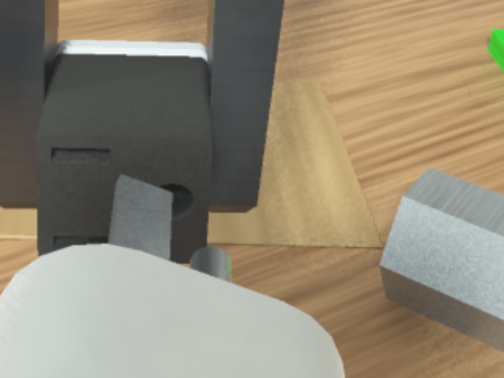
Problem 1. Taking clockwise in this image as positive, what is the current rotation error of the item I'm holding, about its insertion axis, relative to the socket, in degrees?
+21°

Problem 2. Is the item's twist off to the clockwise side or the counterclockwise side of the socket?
clockwise

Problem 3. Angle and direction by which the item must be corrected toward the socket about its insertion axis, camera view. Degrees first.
21° counterclockwise

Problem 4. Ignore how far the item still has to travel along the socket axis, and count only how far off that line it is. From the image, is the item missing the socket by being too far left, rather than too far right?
No

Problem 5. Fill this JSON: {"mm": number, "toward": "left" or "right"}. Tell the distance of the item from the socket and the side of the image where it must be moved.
{"mm": 5, "toward": "left"}

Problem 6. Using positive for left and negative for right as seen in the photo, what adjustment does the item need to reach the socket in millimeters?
+5 mm

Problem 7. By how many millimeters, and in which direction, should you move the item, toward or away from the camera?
1 mm toward the camera

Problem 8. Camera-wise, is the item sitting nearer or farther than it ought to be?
farther
